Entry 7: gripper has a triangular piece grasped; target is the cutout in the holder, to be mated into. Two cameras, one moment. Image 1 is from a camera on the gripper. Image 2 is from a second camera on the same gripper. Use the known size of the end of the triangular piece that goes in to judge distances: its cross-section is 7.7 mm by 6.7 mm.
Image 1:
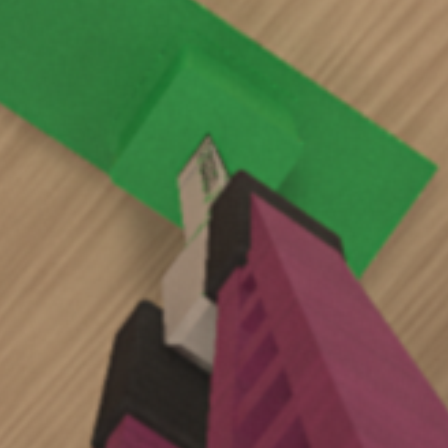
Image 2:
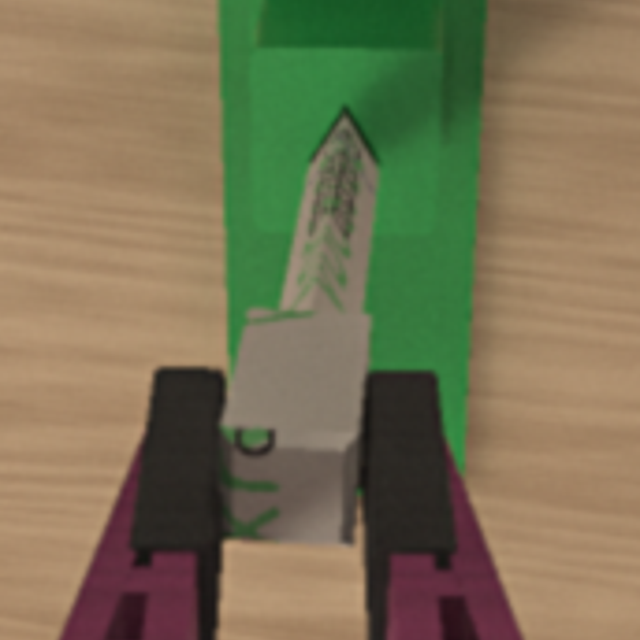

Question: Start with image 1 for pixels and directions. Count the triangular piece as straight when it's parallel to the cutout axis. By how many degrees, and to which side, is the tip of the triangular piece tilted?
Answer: 2° to the left
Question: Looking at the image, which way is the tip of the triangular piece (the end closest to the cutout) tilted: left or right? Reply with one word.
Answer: left
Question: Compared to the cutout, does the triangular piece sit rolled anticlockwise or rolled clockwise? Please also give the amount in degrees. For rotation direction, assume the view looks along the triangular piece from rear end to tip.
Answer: Clockwise, 1°
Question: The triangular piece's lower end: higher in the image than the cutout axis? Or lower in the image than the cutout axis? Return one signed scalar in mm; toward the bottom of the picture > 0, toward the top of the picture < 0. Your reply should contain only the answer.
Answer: -0.1
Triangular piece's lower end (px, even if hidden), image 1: [205, 164]
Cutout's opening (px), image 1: [206, 162]
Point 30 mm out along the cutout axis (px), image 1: [207, 217]
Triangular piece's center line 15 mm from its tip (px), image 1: [210, 189]
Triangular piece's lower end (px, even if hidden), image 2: [344, 150]
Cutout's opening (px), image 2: [345, 143]
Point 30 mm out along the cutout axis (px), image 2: [335, 266]
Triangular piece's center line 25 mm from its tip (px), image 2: [328, 244]
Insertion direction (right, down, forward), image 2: [0.05, -0.53, 0.85]
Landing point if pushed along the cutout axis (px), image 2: [345, 144]
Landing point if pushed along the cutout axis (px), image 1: [205, 162]
